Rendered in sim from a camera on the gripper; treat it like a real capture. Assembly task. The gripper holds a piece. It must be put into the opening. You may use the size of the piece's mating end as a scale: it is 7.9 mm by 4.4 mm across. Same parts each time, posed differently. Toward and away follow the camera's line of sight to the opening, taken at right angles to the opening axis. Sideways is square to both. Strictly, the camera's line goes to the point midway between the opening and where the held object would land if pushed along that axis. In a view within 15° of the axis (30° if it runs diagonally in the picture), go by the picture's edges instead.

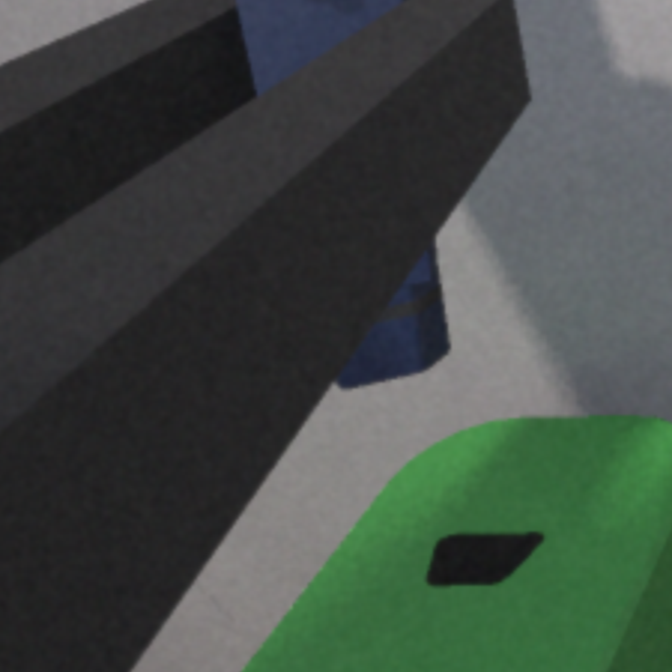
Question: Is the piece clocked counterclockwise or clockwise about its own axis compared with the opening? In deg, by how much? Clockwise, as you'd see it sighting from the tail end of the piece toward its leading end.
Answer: Counterclockwise, 26°
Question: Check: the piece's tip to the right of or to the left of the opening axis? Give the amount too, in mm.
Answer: Left, 2.4 mm
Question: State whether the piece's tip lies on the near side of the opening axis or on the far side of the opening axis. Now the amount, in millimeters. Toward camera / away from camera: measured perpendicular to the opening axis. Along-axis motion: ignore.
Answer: Near side, 0.6 mm
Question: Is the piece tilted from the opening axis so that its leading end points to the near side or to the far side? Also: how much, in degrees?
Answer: Near side, 17°
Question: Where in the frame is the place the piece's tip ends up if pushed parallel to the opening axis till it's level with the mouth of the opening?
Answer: (447, 578)

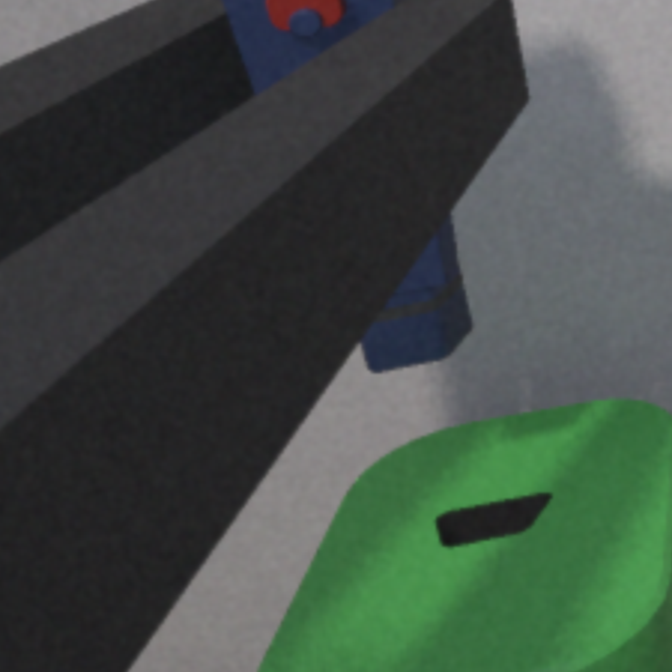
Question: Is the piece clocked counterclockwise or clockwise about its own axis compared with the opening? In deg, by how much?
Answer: Counterclockwise, 1°
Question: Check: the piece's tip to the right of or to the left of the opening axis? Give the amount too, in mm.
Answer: Left, 3.4 mm
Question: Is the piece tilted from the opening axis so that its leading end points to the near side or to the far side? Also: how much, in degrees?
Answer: Far side, 4°
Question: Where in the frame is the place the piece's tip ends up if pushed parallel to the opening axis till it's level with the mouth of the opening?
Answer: (443, 528)

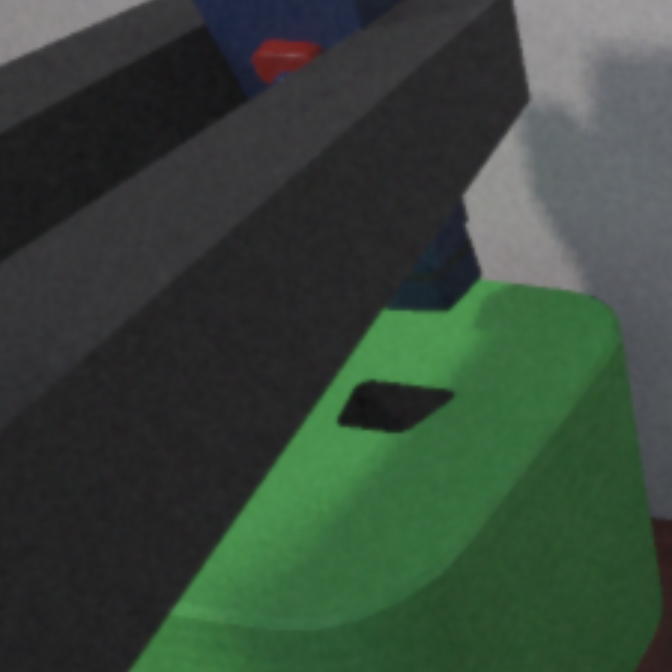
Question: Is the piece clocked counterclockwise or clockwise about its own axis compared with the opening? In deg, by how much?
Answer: Counterclockwise, 9°
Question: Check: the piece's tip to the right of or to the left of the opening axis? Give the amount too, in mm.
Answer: Right, 4.5 mm
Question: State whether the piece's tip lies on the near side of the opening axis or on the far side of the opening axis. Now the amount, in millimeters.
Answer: Far side, 4.4 mm
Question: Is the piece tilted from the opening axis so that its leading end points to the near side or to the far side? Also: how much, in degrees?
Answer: Far side, 14°
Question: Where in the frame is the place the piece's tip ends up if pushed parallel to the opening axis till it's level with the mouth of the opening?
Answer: (442, 356)

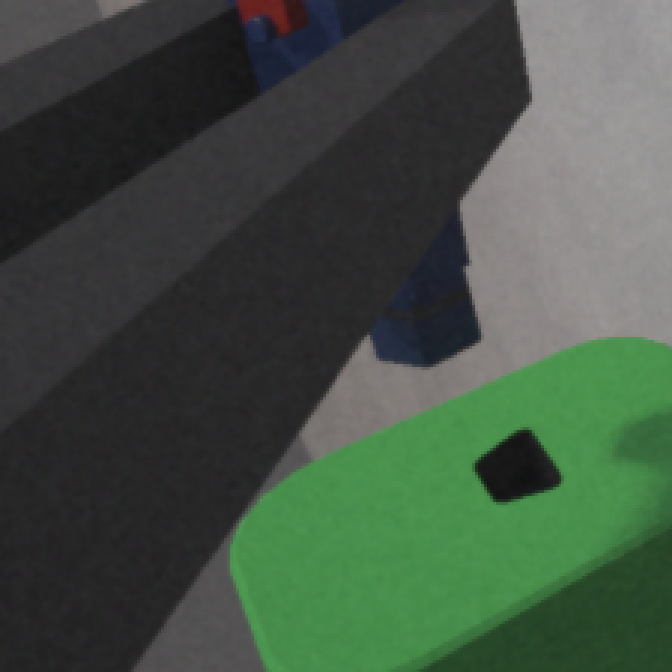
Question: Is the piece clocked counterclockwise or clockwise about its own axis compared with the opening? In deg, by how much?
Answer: Counterclockwise, 29°
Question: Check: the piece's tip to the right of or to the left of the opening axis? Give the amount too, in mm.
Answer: Left, 4.4 mm
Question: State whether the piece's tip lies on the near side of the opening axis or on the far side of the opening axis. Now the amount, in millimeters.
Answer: Near side, 0.9 mm
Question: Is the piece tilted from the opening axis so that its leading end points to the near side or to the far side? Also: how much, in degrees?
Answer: Near side, 7°
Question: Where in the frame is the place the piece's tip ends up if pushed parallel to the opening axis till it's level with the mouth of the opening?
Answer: (459, 495)

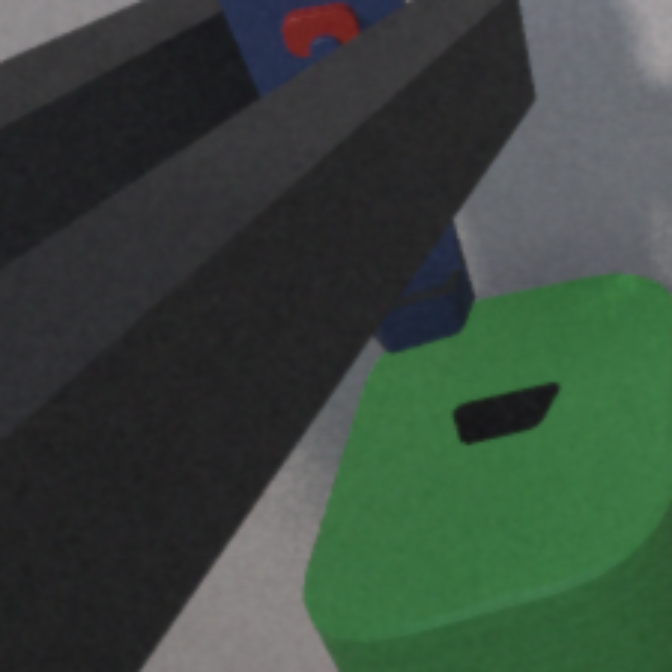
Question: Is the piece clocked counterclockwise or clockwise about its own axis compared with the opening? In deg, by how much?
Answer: Counterclockwise, 12°
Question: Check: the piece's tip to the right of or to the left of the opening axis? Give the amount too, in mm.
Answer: Left, 3.1 mm
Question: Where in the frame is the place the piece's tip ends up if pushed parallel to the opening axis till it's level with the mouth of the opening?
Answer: (464, 428)
